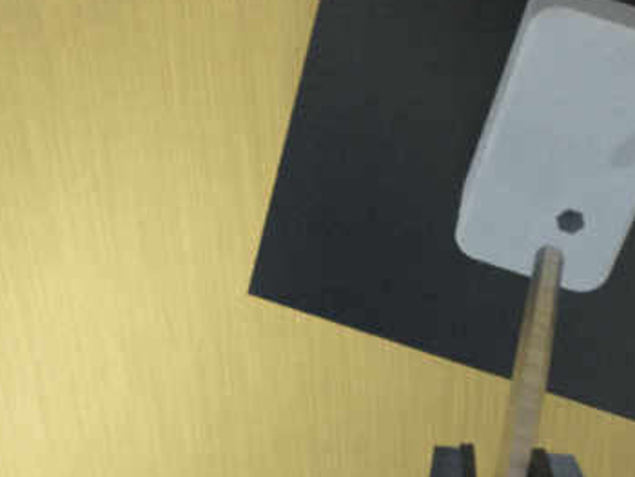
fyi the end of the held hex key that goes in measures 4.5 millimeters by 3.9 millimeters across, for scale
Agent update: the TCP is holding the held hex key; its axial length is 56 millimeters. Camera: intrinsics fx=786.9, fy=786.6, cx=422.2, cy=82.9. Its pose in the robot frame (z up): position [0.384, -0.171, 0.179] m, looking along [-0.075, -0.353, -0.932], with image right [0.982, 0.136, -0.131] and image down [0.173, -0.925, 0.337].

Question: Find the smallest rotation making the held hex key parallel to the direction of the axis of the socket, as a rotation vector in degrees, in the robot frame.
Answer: [-15, 5, 0]

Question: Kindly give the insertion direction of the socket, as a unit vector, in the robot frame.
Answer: [0.00, 0.00, -1.00]

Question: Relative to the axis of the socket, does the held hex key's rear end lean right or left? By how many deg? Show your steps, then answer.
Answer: Tip at x=550, y=253
30 mm back along its center line: x=521, y=427
If it were straight, that would be at x=555, y=388
The difference has a component of 37.8 px left
At about 8.25 px/mm, that's 37.8 / 8.25 = 4.6 mm
Its rear end leans asin(4.6 / 30) = 9° that way, so its tip points right
Final answer: 9° left

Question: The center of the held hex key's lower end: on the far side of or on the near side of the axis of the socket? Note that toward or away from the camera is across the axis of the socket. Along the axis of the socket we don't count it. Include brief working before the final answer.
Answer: Tip at x=550, y=253, socket at x=570, y=221
Gap along the axis ≈ 11.6 mm
Pushed straight in, it lands at x=549, y=216
Its miss has a component of 5.7 px to the near side
Scale that way ≈ 5.24 px/mm
Offset = 5.7 / 5.24 = 1.1 mm
Final answer: Near side

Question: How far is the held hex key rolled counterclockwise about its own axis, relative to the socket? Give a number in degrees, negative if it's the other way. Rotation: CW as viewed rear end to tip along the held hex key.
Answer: 2

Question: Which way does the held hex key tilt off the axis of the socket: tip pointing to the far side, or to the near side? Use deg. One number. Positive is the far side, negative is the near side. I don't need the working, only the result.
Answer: -14

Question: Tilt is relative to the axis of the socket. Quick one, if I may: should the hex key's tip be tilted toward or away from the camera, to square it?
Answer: Away

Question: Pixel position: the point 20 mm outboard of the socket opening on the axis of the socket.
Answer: x=576, y=290

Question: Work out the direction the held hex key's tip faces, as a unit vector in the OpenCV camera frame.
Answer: [0.25, -0.55, 0.80]
